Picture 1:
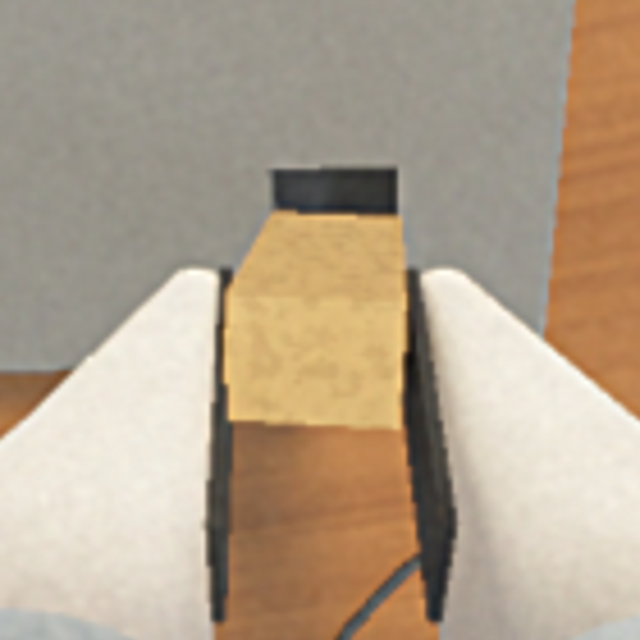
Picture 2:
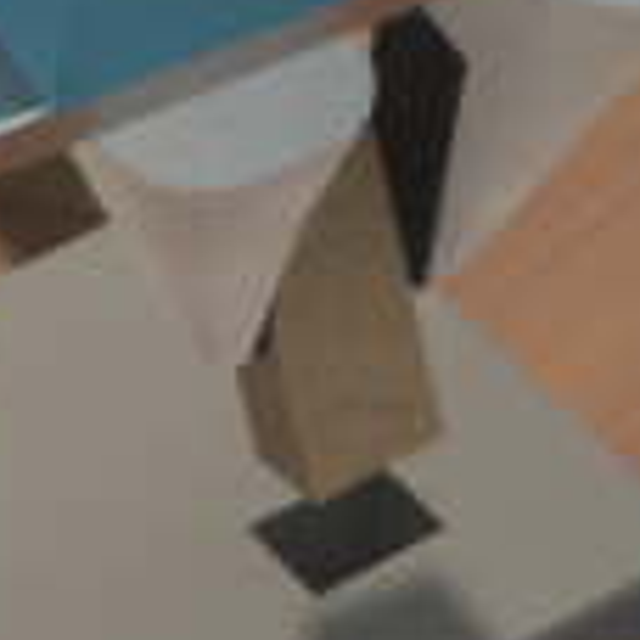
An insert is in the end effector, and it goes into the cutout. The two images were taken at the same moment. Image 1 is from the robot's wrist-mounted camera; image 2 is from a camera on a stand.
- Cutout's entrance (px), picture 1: [333, 212]
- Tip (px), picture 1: [334, 262]
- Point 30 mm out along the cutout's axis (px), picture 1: [334, 349]
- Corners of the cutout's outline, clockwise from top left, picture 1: [268, 169], [397, 165], [396, 253], [272, 256]
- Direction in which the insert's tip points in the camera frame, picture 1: [0.10, -0.30, 0.95]
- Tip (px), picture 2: [351, 446]
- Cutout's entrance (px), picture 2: [347, 527]
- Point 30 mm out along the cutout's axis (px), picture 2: [339, 279]
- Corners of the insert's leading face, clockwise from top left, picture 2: [257, 458], [386, 390], [446, 435], [315, 504]
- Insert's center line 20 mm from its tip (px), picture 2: [304, 257]
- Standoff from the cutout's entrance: 10.7 mm
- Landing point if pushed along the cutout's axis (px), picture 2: [354, 533]
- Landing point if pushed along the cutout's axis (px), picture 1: [334, 219]
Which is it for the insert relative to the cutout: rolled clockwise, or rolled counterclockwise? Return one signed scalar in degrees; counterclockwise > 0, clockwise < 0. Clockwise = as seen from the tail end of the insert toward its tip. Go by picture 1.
-3
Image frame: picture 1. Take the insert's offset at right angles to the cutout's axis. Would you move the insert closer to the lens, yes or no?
Yes
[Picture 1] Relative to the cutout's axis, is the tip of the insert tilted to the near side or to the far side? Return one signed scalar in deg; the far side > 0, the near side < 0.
14
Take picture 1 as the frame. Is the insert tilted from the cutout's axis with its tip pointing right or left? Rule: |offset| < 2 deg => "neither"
Right
